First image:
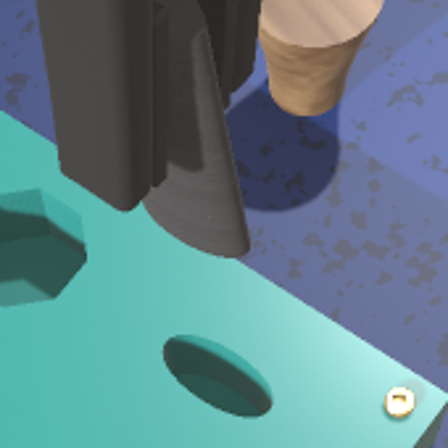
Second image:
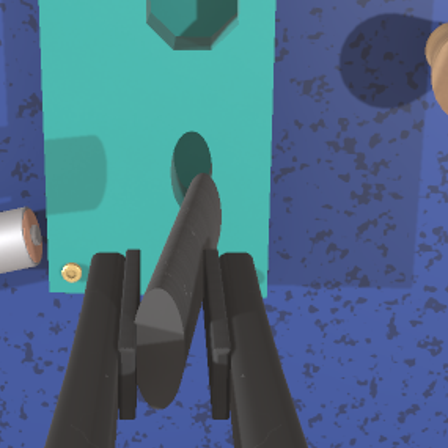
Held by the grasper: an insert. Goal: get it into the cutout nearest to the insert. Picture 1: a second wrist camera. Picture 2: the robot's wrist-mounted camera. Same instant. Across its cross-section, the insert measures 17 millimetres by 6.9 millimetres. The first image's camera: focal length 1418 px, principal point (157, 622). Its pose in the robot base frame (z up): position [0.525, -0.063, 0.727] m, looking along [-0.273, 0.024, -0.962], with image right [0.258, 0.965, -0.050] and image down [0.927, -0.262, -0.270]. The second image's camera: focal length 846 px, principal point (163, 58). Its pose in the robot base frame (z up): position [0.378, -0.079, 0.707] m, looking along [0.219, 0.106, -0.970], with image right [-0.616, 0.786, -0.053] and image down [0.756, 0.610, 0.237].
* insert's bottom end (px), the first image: (195, 219)
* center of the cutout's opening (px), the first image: (217, 375)
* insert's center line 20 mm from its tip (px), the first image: (171, 135)
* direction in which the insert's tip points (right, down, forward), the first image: [0.16, 0.20, 0.97]
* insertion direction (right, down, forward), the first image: [0.05, 0.27, 0.96]
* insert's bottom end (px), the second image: (202, 217)
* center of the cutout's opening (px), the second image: (191, 172)
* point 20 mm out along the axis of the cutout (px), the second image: (189, 209)
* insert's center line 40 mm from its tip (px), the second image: (165, 327)
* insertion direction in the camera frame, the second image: [0.05, -0.24, 0.97]
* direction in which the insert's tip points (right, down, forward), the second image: [0.17, -0.19, 0.97]
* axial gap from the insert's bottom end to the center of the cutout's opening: 35 mm
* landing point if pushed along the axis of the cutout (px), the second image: (203, 151)
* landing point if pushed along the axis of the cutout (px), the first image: (200, 344)
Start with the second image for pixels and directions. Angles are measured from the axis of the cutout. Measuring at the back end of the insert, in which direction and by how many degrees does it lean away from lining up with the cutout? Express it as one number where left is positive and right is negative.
+7°
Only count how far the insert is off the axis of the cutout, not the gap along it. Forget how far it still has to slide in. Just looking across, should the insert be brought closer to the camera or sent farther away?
farther away
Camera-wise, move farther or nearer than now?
Farther
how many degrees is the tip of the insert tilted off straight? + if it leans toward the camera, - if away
-3°
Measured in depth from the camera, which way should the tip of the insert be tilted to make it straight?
Toward the camera
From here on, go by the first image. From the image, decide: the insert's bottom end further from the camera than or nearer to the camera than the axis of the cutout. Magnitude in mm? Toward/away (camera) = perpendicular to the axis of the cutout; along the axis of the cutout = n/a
further, 5 mm
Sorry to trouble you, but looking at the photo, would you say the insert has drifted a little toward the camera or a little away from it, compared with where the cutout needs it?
away
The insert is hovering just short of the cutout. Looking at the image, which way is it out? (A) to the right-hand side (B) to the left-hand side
B
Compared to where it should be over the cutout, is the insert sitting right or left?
left
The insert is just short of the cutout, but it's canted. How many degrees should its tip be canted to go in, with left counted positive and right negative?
+6°
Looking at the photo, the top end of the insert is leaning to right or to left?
left
